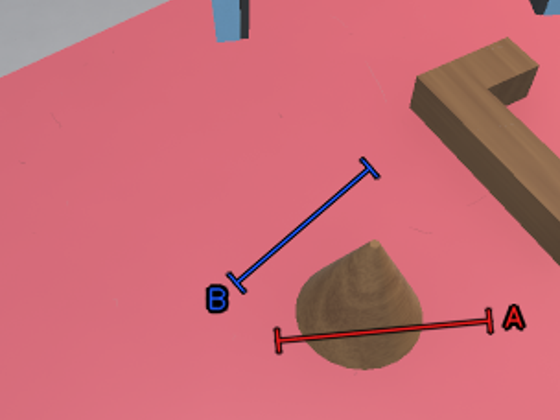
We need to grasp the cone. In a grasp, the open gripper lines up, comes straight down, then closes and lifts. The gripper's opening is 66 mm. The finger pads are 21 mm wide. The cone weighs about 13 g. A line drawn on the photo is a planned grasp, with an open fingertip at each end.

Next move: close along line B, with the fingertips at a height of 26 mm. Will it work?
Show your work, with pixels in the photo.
Open fingertips: [236, 283] and [369, 168]
Way in: clear.
Between the pads: nothing. They close 8 mm to the side of it.
Answer: No.
